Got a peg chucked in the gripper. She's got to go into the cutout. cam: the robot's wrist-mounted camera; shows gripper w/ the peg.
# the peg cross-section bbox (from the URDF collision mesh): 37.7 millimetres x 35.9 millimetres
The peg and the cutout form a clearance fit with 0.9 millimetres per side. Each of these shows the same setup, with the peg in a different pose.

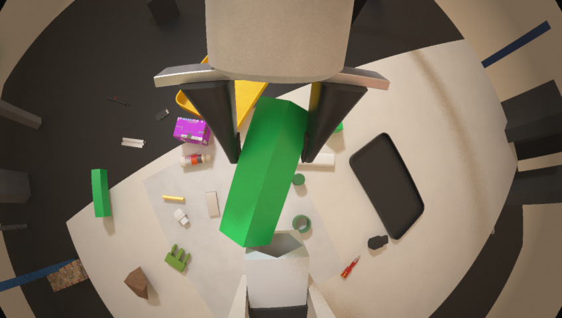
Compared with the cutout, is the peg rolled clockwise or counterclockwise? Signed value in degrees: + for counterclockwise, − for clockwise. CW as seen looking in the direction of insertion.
0
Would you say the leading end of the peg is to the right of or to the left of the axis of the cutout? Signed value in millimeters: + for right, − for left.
-22.0
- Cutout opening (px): x=275, y=243
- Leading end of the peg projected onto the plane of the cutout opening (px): x=245, y=242

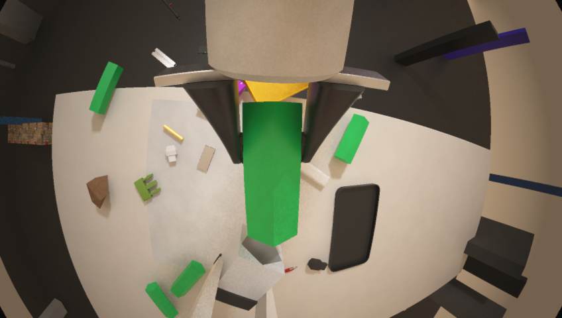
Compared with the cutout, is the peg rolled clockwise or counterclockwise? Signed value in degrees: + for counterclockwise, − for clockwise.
0
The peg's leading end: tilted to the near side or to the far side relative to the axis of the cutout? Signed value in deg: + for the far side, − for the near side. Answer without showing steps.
13
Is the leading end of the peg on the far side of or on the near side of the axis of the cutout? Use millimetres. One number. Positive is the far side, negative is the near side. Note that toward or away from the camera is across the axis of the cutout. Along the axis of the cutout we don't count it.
-7.4
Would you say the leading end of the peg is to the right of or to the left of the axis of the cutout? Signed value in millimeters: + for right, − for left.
-2.1
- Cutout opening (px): x=262, y=248
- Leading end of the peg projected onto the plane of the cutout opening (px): x=257, y=250

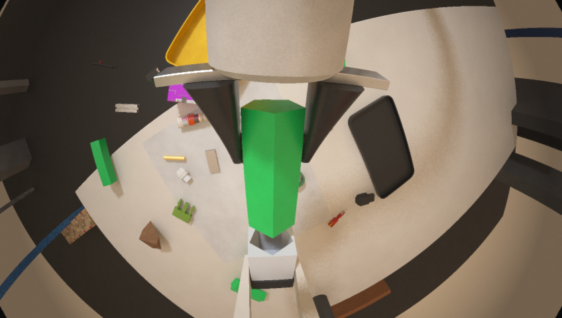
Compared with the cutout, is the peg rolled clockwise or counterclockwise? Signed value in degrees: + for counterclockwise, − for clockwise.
0
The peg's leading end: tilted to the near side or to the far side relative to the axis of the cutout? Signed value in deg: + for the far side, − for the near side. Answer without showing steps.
0
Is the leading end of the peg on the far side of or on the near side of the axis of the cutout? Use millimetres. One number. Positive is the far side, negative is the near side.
0.3
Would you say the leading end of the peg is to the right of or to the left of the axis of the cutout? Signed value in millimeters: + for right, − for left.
0.2
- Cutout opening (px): x=271, y=236
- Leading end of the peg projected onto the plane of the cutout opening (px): x=271, y=236

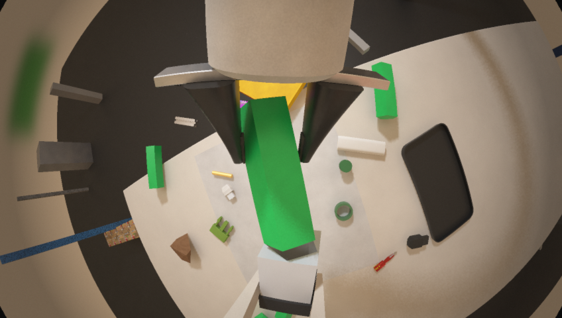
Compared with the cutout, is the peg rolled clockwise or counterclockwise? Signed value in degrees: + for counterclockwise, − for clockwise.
-4
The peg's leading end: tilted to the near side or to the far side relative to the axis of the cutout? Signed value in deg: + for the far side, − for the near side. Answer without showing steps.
-14
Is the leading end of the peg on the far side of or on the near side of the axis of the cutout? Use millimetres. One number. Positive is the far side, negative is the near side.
-8.2
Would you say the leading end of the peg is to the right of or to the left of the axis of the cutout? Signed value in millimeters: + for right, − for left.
-1.3
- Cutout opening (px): x=292, y=243
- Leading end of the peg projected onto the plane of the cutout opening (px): x=290, y=249

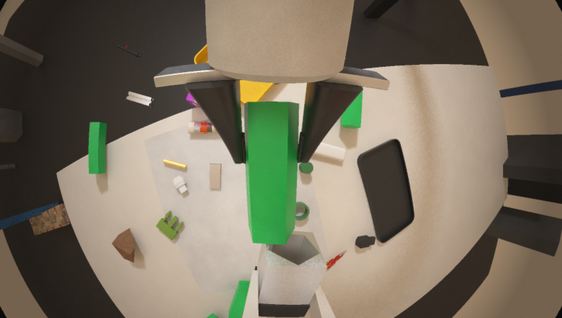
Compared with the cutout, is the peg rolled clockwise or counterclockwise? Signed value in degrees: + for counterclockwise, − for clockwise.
28
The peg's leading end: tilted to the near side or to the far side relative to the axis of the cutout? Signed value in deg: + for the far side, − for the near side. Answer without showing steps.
2
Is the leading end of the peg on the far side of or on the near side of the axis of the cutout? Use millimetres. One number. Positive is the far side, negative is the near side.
7.2
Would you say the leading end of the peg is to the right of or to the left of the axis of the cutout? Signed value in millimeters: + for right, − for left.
-19.8
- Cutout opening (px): x=293, y=246
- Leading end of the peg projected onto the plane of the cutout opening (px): x=270, y=235

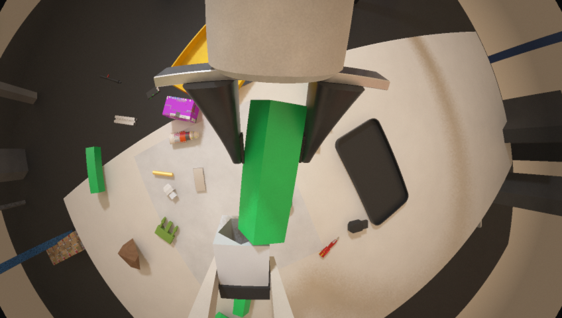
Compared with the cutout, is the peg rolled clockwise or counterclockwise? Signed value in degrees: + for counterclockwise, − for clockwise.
-22
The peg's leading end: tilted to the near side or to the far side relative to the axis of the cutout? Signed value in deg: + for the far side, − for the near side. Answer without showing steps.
0
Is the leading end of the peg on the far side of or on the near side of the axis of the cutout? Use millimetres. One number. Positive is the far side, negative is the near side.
-9.6
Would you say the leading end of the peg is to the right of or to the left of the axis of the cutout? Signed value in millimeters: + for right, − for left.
16.4
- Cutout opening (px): x=242, y=229
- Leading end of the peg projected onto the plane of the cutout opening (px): x=263, y=235
